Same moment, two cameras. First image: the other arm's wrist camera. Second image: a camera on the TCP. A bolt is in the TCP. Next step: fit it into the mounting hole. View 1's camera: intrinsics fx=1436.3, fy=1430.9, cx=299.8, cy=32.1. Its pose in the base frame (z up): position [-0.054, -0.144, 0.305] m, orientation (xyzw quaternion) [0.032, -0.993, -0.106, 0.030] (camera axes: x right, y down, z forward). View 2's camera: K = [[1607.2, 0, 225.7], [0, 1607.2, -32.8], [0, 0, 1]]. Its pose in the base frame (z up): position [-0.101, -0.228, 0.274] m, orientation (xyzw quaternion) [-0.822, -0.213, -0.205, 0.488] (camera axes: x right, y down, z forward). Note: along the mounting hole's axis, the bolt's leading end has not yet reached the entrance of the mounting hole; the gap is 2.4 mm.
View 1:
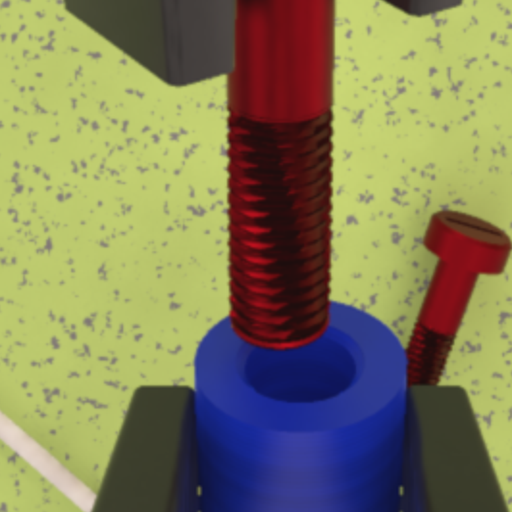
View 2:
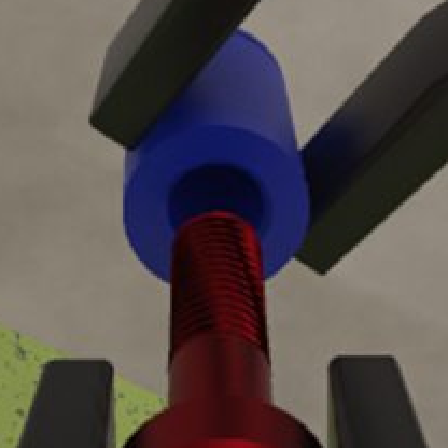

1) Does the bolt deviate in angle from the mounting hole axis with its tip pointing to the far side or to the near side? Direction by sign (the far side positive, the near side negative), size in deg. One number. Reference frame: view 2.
-1
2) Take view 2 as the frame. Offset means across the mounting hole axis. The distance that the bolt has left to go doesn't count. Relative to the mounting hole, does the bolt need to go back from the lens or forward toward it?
Forward toward the lens, 3.4 mm.
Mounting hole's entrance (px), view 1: [300, 360]
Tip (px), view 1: [279, 322]
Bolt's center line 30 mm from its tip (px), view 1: [280, 40]
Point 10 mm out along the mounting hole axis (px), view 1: [300, 274]
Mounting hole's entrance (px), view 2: [216, 211]
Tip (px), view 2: [216, 249]
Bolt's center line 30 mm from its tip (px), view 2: [220, 413]
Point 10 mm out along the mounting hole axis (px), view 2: [219, 255]
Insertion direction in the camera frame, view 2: [-0.04, -0.30, 0.95]
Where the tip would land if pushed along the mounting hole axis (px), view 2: [215, 239]
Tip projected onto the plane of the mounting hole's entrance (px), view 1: [279, 342]
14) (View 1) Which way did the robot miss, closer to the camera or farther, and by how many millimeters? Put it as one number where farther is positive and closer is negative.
+2.8 mm
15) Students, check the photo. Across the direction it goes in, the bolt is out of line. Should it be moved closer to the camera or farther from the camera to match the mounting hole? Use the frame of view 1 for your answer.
Closer
